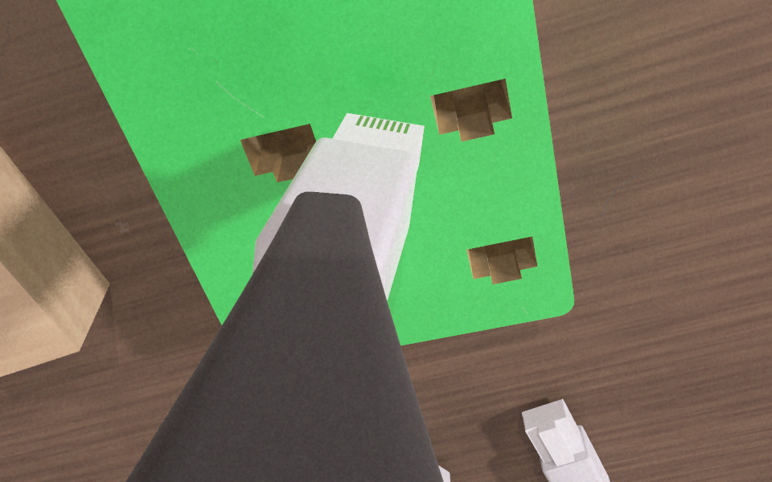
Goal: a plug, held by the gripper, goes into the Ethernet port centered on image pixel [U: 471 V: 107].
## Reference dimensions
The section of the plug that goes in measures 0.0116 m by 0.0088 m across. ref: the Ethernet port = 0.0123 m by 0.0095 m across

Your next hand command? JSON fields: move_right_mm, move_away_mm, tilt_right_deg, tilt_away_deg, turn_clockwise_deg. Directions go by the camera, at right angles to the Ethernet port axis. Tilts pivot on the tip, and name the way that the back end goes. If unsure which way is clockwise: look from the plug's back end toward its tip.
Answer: {"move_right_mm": 14.2, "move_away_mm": 2.5, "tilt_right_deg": 10, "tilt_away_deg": 5, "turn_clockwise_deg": -20}
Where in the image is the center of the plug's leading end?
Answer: [383, 139]
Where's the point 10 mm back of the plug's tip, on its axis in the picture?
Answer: [370, 168]
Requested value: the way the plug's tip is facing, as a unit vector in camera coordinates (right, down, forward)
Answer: [0.17, -0.52, 0.84]
